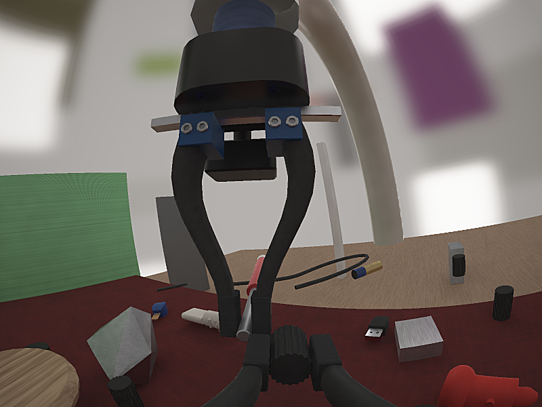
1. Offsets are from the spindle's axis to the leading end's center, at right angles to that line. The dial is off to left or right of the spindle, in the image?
Right
